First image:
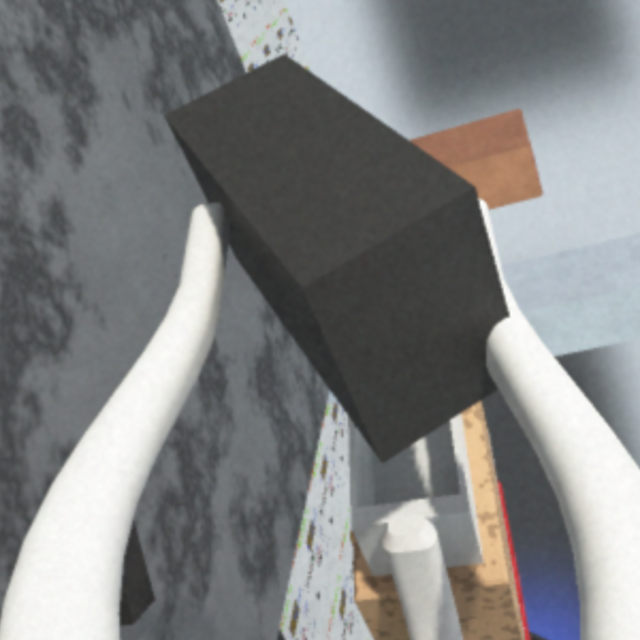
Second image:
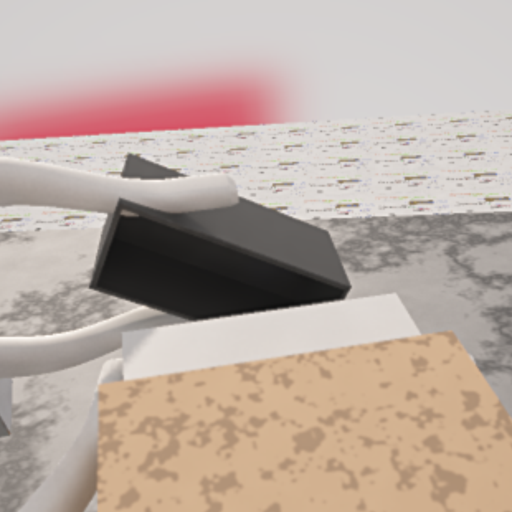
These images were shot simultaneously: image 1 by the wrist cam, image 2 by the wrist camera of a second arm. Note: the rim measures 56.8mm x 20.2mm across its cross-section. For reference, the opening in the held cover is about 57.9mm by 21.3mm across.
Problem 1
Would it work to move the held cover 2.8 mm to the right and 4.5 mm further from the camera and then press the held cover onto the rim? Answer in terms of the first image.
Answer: No. Tilt the held cover's tail end 3.2 degrees to the right and 5.6 degrees nearer to the camera, pivoting on its leading end. Roll it 27.2 degrees clockwise, as seen from its tail end. Then make that move, and push it straight on.
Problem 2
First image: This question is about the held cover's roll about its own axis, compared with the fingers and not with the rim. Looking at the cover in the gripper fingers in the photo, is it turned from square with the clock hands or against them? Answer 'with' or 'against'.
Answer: against
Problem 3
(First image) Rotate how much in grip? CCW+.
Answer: -25.9°
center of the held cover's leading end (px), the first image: (357, 306)
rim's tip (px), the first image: (398, 381)
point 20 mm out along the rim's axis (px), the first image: (377, 313)
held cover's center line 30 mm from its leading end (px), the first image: (298, 163)
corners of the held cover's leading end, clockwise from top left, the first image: (236, 258), (340, 199), (525, 373), (382, 465)
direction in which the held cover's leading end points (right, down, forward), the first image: [0.31, 0.77, 0.55]
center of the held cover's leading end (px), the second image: (223, 288)
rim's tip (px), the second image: (264, 350)
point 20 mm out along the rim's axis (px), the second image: (248, 297)
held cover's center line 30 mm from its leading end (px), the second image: (218, 235)
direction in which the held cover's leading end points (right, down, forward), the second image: [0.11, 0.59, -0.80]
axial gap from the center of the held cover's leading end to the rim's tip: 28.0 mm
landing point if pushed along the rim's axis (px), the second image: (242, 360)
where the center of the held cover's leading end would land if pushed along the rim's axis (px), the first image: (390, 404)
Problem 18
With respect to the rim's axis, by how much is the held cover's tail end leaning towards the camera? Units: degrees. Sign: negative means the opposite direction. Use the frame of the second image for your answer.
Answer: -4.9
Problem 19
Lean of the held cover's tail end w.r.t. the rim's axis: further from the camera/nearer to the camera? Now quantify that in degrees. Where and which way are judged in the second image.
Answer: further, 4.9 degrees
